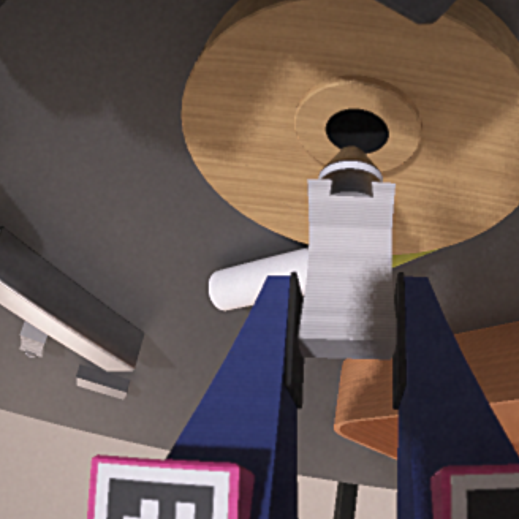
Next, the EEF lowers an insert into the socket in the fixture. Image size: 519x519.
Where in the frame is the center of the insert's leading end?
(351, 154)
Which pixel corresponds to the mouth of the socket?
(357, 132)
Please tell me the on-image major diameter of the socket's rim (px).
64 px
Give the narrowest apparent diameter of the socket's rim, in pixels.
45 px
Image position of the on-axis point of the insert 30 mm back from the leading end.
(347, 307)
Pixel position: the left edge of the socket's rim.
(325, 127)
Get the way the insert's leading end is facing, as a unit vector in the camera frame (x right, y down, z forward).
[0.00, -0.94, 0.34]
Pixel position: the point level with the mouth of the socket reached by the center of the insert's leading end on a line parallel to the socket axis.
(358, 115)
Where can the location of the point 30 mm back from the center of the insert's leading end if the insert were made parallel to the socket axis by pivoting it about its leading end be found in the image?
(327, 297)
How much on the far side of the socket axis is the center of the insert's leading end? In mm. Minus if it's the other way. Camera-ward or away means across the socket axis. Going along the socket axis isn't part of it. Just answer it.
-4.7
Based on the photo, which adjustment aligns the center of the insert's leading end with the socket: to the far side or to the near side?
Far side
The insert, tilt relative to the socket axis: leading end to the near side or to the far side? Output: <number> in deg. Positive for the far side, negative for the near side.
-5
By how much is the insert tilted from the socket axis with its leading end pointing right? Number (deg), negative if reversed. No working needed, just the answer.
-6
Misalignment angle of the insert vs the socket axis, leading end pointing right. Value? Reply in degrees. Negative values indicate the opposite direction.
-6
